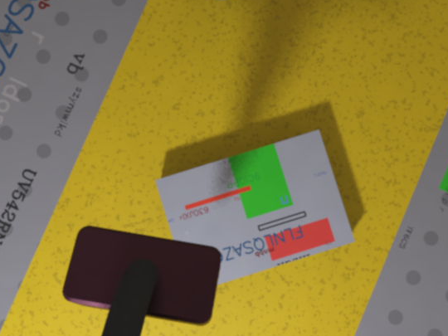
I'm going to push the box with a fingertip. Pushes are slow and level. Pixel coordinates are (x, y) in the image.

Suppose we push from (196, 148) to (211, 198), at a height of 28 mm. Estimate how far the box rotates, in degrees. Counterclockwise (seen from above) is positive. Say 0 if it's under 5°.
15
